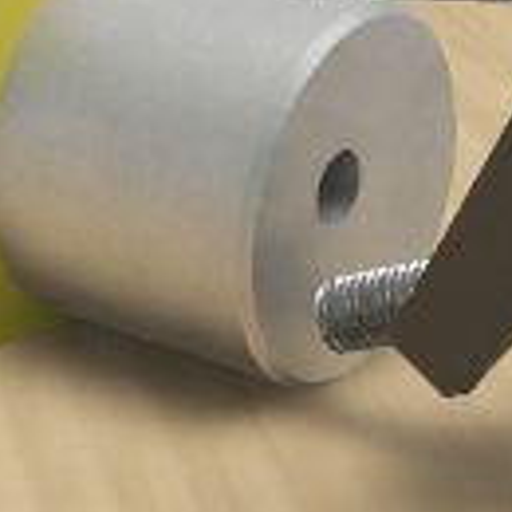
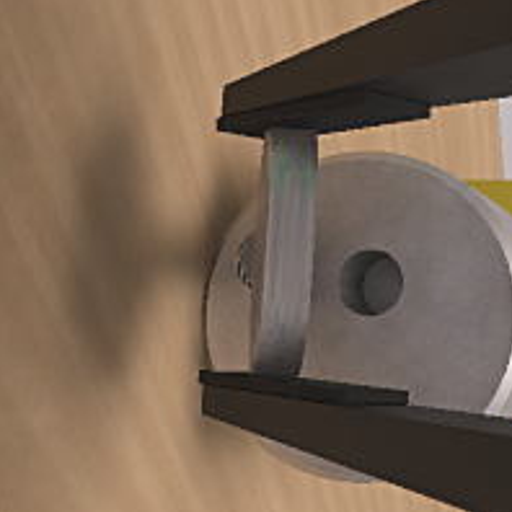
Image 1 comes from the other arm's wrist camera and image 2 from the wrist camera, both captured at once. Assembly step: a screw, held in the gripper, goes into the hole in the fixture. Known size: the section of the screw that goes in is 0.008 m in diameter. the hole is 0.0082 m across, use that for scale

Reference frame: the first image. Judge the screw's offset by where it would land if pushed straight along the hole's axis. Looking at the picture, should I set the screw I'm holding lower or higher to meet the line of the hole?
higher
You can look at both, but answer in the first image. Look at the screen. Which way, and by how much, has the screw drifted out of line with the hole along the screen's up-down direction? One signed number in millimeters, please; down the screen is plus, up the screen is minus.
+13 mm
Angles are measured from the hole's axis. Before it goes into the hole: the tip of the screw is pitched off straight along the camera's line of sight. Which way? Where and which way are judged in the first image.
Away from the lens
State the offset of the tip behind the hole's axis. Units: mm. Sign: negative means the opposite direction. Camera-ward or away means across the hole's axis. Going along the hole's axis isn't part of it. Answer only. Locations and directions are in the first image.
3
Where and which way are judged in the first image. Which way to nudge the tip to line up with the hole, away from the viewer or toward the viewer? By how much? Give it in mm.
toward, 3 mm
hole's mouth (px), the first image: (338, 189)
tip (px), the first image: (334, 316)
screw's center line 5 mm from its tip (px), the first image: (374, 309)
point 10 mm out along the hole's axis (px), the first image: (423, 212)
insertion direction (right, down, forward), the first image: [-0.81, -0.27, 0.52]
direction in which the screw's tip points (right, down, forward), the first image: [-0.78, 0.14, 0.61]
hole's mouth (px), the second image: (370, 282)
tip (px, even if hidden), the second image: (266, 262)
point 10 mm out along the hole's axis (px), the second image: (346, 278)
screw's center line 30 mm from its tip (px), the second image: (284, 251)
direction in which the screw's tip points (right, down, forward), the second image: [0.08, -0.06, 0.99]
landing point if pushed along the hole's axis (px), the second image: (272, 263)
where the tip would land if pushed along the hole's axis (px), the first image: (315, 311)
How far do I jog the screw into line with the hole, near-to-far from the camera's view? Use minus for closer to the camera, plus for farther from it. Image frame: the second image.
-13 mm
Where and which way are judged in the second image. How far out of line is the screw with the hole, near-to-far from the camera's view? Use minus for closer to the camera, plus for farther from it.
+13 mm
